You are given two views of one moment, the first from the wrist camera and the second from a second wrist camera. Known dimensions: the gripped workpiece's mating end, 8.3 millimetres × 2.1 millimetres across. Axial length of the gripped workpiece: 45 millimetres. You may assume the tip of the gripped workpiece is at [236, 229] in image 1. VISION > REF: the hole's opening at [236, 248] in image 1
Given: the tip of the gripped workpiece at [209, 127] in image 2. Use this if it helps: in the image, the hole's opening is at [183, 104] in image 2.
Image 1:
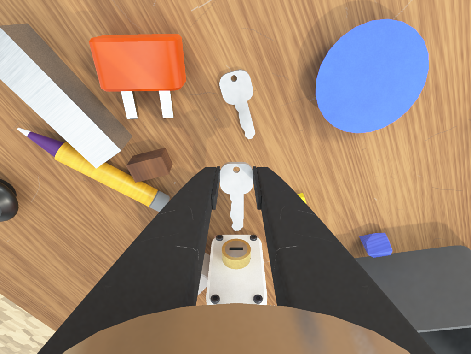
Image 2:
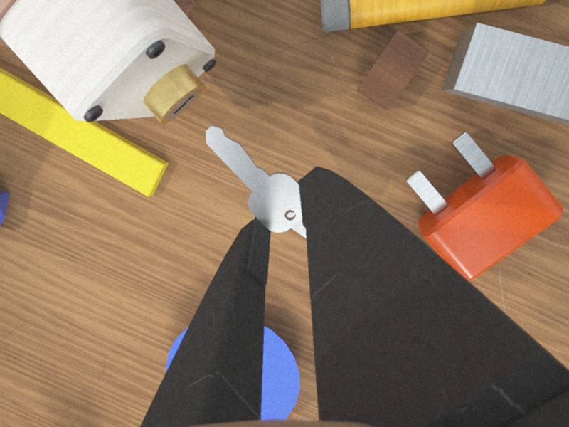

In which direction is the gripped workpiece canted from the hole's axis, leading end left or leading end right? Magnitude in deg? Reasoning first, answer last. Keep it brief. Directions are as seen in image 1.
Leading end at [236, 229]
30 mm back along its center line: [236, 186]
If it were straight, that would be at [236, 190]
The difference has a component of 0.1 px left
At about 1.72 px/mm, that's 0.1 / 1.72 = 0.1 mm
Its rear end leans asin(0.1 / 30) = 0° that way
Final answer: 0°
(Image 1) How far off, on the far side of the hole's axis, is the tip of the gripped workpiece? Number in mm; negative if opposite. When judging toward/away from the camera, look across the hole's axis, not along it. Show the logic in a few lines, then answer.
Image 1: leading end at [236, 229], hole at [236, 248]
Image 2: leading end at [209, 127], hole at [183, 104]
Let g be the gap along the axis, d the offset away from image 1's camera, and s the offset to the right in image 1
s ≈ 0.3 mm
In image 1 it looks 11.6 mm out along the axis: 0.7 g + 0.72 d = 11.6
In image 2 it looks 10.9 mm out along the axis: 0.98 g + 0.2 d + 0.05 s = 10.9
Solving: g = 9.8 mm, d = 6.6 mm
Final answer: 6.6
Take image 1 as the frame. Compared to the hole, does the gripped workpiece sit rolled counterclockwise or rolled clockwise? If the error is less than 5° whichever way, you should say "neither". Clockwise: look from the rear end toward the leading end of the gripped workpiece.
neither
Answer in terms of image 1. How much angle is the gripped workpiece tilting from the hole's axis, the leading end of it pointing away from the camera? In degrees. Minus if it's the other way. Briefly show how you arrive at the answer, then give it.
If it were straight, the gripped workpiece would be seen about 48° from end-on
It's seen about 58° from end-on
Its rear end leans 58 - 48 = 10° farther from the camera, so its leading end points closer to the camera
Final answer: -10
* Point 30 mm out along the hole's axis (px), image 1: [236, 211]
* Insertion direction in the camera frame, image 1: [0.00, 0.85, 0.52]
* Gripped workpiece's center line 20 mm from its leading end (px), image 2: [250, 171]
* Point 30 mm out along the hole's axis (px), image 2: [245, 176]
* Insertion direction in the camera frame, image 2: [-0.65, -0.75, -0.10]
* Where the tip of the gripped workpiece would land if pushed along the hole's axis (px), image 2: [189, 105]
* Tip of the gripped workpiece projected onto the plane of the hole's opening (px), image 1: [236, 241]
